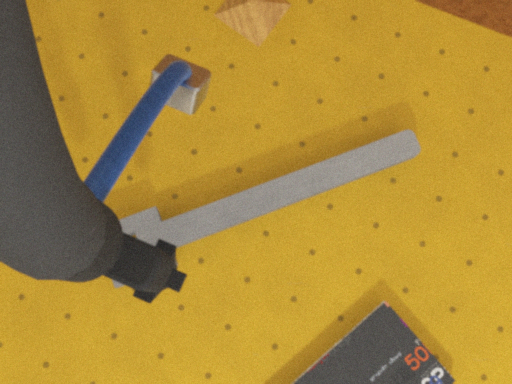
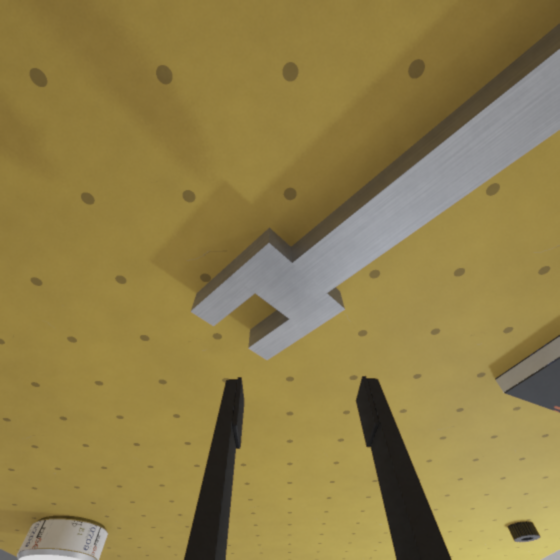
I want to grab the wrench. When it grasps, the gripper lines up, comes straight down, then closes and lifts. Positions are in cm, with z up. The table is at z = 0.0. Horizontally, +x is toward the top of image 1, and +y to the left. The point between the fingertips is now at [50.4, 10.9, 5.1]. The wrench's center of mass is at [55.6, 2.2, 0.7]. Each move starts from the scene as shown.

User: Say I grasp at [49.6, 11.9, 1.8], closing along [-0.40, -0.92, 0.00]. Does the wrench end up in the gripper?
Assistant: No

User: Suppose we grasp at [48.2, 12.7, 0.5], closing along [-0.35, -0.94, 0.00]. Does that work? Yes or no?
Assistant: No

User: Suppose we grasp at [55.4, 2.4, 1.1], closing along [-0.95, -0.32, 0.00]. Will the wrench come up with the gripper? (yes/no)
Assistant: yes
